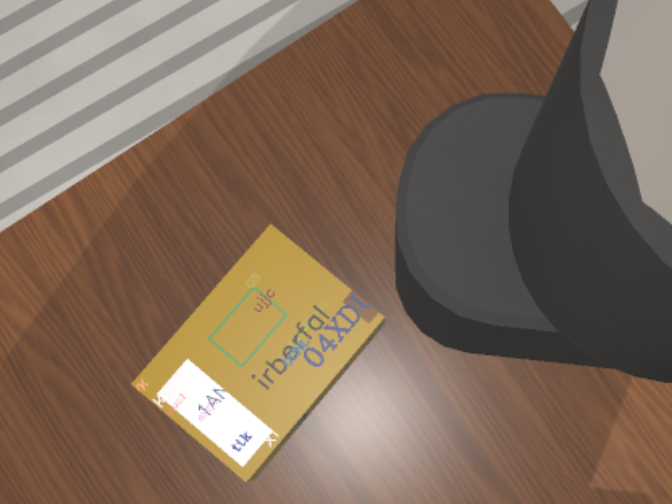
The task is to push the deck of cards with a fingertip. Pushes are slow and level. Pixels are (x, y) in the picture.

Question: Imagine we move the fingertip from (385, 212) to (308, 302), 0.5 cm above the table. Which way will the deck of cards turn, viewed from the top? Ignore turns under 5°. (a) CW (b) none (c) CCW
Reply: b
